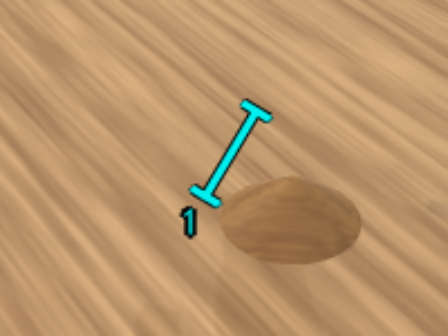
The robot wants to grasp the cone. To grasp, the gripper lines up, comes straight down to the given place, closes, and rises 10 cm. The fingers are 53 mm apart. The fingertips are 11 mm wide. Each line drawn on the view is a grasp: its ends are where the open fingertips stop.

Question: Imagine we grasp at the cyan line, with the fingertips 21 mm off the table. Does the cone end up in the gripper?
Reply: No.
